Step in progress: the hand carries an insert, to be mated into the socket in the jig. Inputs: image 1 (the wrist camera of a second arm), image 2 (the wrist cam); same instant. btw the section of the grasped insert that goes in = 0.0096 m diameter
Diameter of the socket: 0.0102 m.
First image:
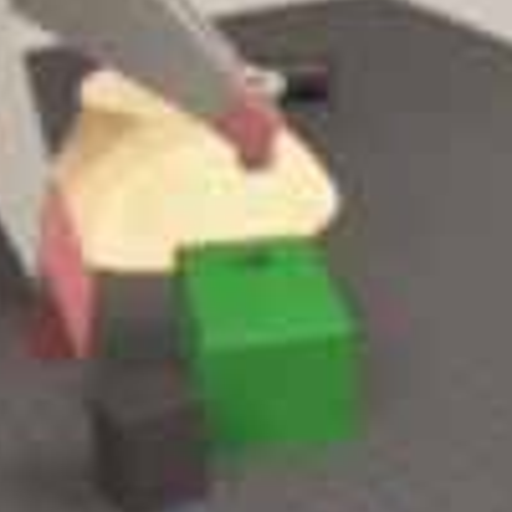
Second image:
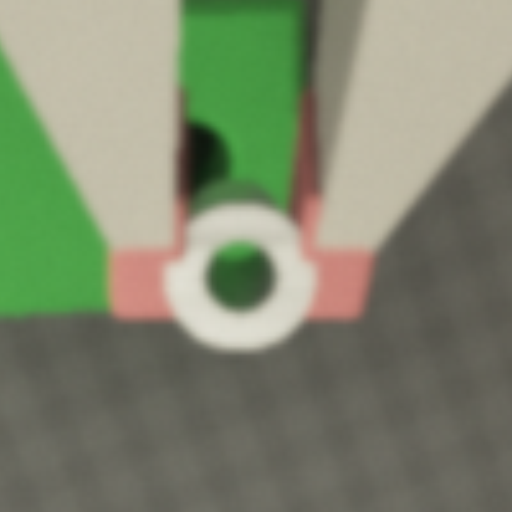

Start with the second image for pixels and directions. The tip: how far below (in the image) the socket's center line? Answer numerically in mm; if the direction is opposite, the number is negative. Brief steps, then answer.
Tip at (233, 226), socket at (188, 166)
Gap along the axis ≈ 22.9 mm
Pushed straight in, it lands at (209, 186)
Its miss has a component of 20.9 px toward the bottom of the picture
Scale that way ≈ 8.87 px/mm
Offset = 20.9 / 8.87 = 2.4 mm
Answer: +2.4
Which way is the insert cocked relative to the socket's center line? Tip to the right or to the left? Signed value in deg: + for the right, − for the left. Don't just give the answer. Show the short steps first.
Tip at (233, 226)
20 mm back along its center line: (240, 273)
If it were straight, that would be at (260, 269)
The difference has a component of 19.9 px to the left
At about 11.31 px/mm, that's 19.9 / 11.31 = 1.8 mm
Its rear end leans asin(1.8 / 20) = 5° that way, so its tip points to the right
Answer: +5
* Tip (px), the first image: (255, 164)
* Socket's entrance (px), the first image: (251, 257)
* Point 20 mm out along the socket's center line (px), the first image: (247, 180)
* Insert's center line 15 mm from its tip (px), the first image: (255, 106)
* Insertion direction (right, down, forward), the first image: [0.00, 0.87, 0.48]
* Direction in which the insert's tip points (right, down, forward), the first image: [-0.04, 0.83, 0.56]
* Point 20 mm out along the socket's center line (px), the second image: (206, 197)
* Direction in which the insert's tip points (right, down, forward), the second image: [0.02, -0.25, 0.97]
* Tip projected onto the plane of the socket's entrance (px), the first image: (259, 252)
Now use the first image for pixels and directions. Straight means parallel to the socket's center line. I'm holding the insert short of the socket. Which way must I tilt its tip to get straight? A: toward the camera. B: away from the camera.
A
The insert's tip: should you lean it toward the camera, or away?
toward
